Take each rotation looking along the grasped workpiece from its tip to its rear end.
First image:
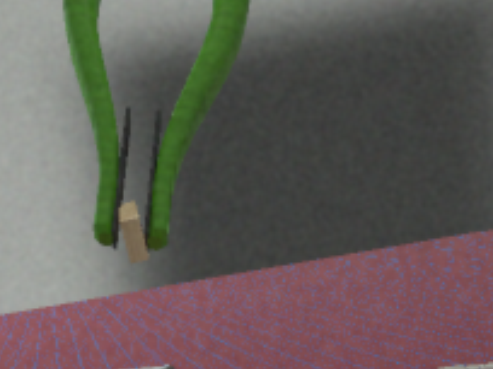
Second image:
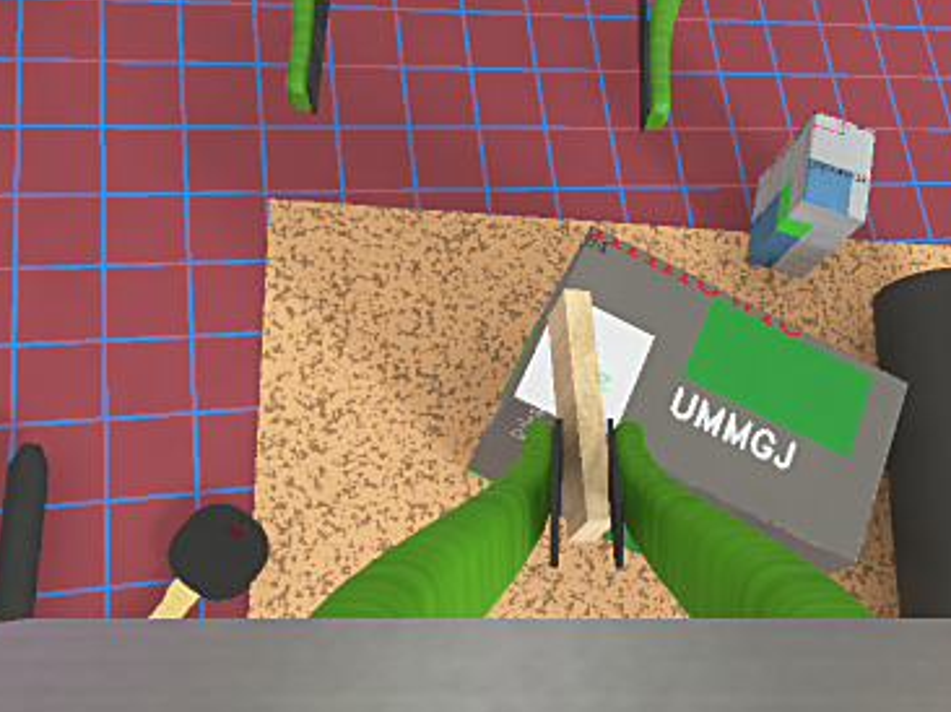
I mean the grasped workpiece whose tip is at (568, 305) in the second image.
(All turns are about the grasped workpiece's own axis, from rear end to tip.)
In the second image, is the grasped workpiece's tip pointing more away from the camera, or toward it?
away
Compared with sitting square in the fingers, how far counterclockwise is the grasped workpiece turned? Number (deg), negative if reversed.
+17.8
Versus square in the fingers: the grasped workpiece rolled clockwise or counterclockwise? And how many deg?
counterclockwise, 17.8°
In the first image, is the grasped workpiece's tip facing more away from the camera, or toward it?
toward
